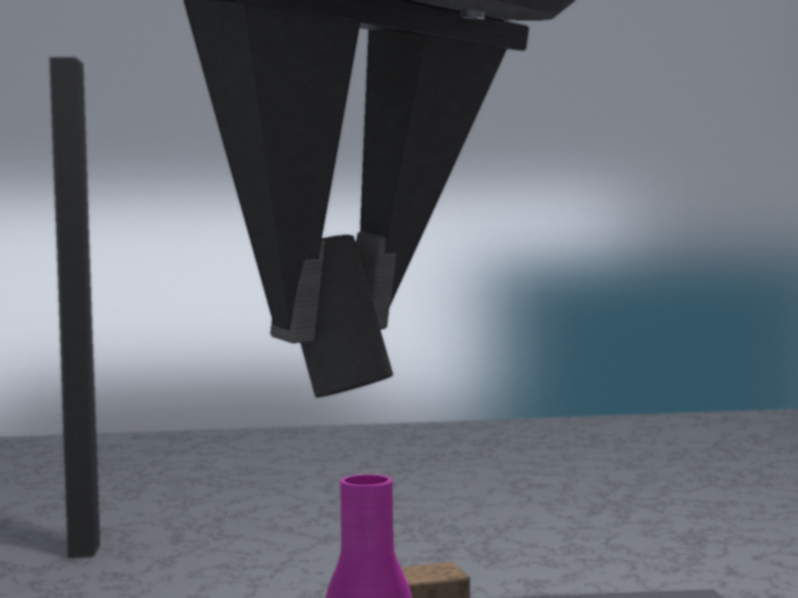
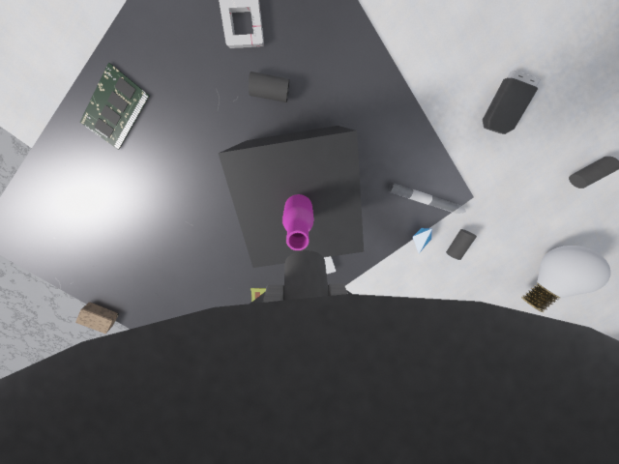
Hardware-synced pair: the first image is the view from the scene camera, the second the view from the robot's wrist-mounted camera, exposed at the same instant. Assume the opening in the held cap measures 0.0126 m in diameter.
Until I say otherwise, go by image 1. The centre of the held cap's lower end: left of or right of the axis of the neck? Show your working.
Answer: Leading end at (354, 387), neck at (366, 479)
Gap along the axis ≈ 20.8 mm
Pushed straight on, it lands at (356, 483)
Its miss has a component of 10.0 px left
Scale that way ≈ 4.65 px/mm
Offset = 10.0 / 4.65 = 2.2 mm
Answer: Left
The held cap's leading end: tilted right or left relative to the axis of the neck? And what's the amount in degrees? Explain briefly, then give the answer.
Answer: Leading end at (354, 387)
20 mm back along its center line: (329, 297)
If it were straight, that would be at (352, 293)
The difference has a component of 23.8 px left
At about 4.7 px/mm, that's 23.8 / 4.7 = 5.1 mm
Its back end leans asin(5.1 / 20) = 15° that way, so its leading end points right
Answer: 15° right
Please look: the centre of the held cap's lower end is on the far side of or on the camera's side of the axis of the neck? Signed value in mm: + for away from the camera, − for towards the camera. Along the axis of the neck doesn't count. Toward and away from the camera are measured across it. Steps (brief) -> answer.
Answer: Image 1: leading end at (354, 387), neck at (366, 479)
Image 2: leading end at (305, 263), neck at (297, 240)
Let g be the gap along the axis, d the offset away from image 1's camera, and s the offset to the right in image 1
s ≈ -2.1 mm
In image 1 it looks 19.6 mm out along the axis: 0.97 g + 0.23 d = 19.6
In image 2 it looks 3.5 mm across the axis (right is positive): -0.74 d - 0.67 s = 3.5
Solving: g = 20.9 mm, d = -2.8 mm
Answer: -2.8
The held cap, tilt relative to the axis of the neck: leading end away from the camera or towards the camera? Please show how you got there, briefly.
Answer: If it were straight, the held cap would be seen about 81° from end-on
It's seen about 93° from end-on
Its back end leans 93 - 81 = 12° away from the camera, so its leading end points towards the camera
Answer: Towards
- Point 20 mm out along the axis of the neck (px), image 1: (364, 388)
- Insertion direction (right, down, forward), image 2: [-0.03, -0.43, 0.90]
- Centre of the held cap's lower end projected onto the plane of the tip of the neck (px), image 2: (304, 240)
